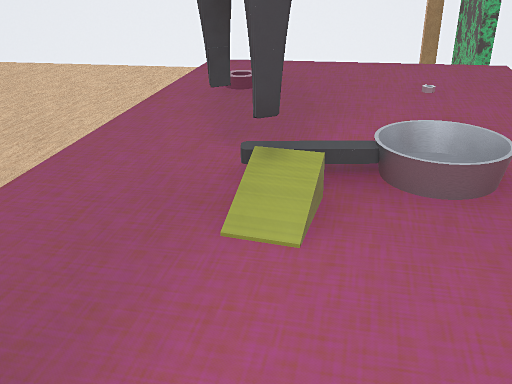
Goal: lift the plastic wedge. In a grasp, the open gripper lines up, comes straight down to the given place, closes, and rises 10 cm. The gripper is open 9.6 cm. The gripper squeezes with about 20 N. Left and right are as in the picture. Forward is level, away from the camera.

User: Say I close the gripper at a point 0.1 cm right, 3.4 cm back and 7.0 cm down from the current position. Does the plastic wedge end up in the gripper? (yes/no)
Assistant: no
